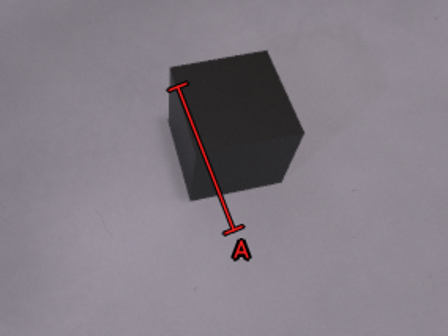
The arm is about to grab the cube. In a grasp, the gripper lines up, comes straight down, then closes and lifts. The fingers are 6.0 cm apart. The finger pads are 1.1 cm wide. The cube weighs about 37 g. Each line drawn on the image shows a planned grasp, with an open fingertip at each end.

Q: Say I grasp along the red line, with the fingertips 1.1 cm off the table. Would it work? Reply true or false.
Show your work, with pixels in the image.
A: Open fingertips: (177, 86) and (233, 229)
Way in: clear.
The fingers overlap it by 2.3 cm from their tips.
Width at the pads: 3.4 cm
Once gripped, the pads press on it head-on.
Weight: about 37 g
Center of mass: (227, 127), 1.0 cm horizontally from the middle of where it's gripped
The pads can hold that.
Answer: true
